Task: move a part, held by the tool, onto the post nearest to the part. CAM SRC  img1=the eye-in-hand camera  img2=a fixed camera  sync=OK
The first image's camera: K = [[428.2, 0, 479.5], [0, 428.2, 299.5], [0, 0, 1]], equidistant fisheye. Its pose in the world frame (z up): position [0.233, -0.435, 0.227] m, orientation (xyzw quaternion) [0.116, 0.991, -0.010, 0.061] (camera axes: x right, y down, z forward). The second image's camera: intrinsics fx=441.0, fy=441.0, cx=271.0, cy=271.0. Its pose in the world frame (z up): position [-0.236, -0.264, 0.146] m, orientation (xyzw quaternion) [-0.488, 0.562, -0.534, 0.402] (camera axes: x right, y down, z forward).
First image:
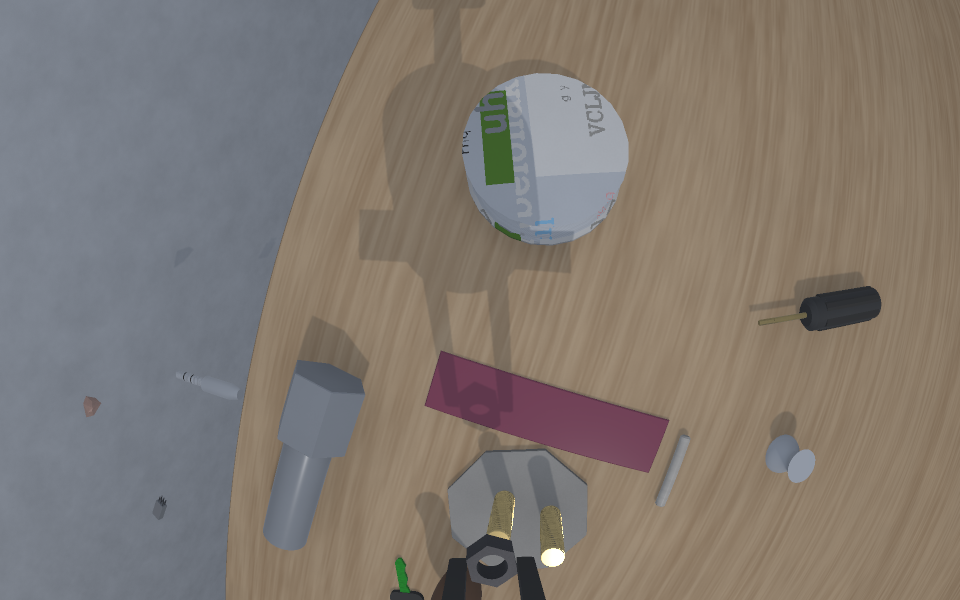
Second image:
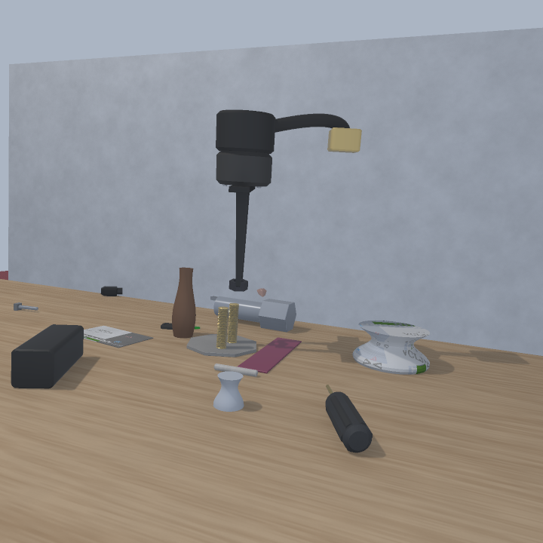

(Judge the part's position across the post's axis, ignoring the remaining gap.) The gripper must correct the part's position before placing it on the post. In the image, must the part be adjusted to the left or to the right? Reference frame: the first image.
To the right
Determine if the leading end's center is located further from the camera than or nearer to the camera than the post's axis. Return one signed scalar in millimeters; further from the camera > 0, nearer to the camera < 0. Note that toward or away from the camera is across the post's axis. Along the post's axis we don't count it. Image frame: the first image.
-3.5
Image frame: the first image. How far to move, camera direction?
3.5 mm away from the camera.
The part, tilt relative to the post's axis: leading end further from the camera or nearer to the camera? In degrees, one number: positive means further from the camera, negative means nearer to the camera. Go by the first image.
2
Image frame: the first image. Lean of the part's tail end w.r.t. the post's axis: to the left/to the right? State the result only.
right
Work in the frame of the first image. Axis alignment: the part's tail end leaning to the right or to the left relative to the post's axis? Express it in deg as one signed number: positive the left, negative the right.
-8
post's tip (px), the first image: (497, 540)
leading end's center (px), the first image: (491, 554)
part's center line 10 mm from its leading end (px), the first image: (492, 567)
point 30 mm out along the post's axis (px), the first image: (491, 577)
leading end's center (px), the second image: (238, 289)
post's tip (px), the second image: (234, 303)
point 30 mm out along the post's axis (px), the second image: (235, 278)
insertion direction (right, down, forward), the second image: [-0.07, 0.99, 0.11]
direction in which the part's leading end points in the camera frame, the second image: [-0.08, 0.97, 0.24]
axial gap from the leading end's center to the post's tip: 17.6 mm
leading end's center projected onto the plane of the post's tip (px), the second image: (237, 303)
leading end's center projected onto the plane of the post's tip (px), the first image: (495, 534)
